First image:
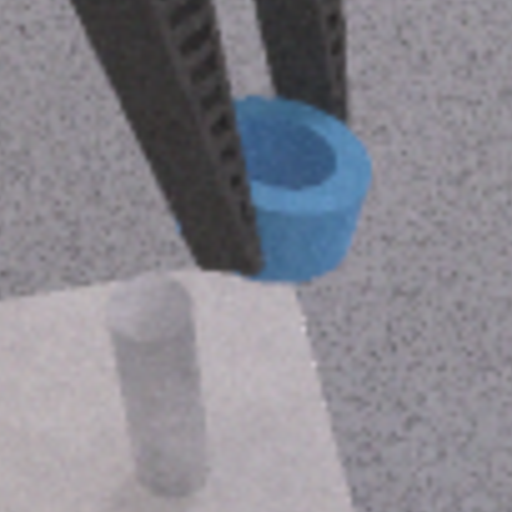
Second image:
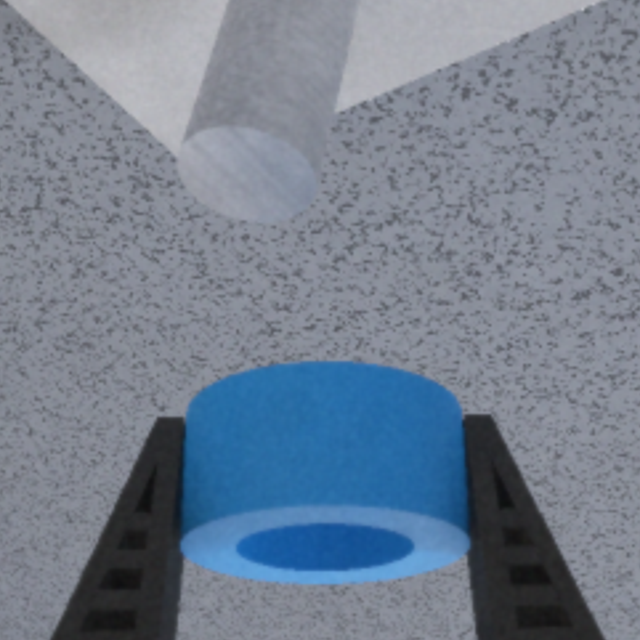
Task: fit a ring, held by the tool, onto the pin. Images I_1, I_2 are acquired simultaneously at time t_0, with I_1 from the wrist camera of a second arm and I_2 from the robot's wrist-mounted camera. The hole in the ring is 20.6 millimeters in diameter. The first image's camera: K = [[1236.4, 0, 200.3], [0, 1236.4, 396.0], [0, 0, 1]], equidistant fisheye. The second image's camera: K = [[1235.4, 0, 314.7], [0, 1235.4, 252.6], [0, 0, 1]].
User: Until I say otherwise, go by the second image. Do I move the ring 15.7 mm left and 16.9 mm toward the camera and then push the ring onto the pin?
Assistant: No. Swing the ring's tail end 11° left and 8° toward the camera, pivoting on its leading end. Then make that move, and push it straight on.
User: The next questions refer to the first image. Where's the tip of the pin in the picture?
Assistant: [148, 306]
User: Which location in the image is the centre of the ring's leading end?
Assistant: [262, 221]
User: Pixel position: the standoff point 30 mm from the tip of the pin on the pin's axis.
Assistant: [131, 196]
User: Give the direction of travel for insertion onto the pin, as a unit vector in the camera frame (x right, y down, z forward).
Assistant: [0.07, 0.60, 0.80]
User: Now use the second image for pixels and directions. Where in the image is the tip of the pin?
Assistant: [246, 176]
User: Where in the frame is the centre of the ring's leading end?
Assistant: [323, 414]
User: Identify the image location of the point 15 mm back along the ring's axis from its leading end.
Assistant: [325, 536]
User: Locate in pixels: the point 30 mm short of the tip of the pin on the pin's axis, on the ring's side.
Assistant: [187, 387]
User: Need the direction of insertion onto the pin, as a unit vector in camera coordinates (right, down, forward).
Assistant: [0.17, -0.78, 0.60]
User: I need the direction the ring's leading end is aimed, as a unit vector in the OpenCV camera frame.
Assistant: [-0.01, -0.88, 0.48]
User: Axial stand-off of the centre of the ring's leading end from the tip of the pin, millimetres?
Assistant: 19.9 mm
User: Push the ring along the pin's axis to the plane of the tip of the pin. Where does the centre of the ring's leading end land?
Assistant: [349, 285]
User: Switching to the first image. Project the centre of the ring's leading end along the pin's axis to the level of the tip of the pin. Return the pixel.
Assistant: [265, 293]
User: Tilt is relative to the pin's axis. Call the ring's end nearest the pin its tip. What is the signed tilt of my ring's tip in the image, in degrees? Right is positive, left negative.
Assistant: -13°
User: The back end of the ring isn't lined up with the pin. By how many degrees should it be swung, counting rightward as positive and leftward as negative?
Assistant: -13°
